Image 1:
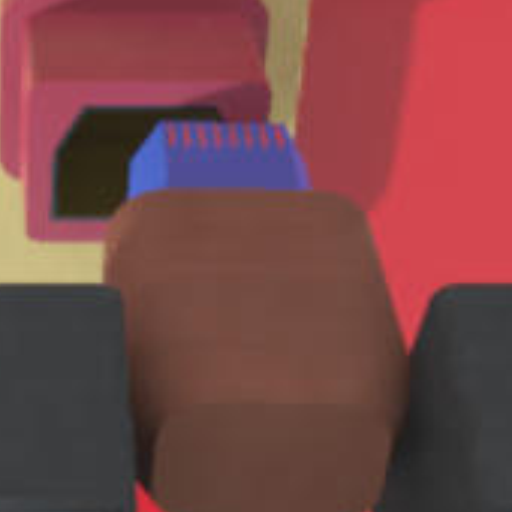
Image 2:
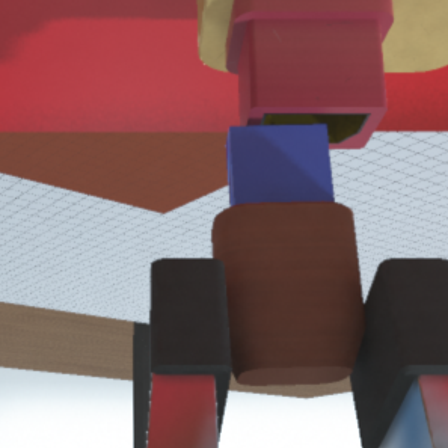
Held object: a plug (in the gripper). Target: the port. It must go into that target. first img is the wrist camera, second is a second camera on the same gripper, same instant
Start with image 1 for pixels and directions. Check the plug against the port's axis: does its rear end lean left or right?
left
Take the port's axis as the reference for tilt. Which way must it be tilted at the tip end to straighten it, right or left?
left
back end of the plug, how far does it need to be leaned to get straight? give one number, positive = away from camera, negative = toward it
-3°
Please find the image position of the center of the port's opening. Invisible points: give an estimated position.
(145, 164)
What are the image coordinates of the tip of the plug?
(216, 170)
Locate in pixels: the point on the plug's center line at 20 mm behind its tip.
(242, 311)
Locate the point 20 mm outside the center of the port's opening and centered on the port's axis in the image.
(170, 287)
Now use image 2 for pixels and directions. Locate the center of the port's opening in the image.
(310, 129)
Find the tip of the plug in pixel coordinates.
(273, 139)
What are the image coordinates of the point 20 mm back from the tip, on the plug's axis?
(283, 260)
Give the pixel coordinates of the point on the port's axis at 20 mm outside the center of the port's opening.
(317, 252)
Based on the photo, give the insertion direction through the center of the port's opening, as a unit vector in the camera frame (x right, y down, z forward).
[0.00, -0.96, 0.26]
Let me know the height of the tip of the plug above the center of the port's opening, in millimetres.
1.6
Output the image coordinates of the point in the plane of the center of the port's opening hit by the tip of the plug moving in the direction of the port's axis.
(272, 129)
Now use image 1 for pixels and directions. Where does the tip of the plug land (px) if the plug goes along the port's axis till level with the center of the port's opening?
(214, 161)
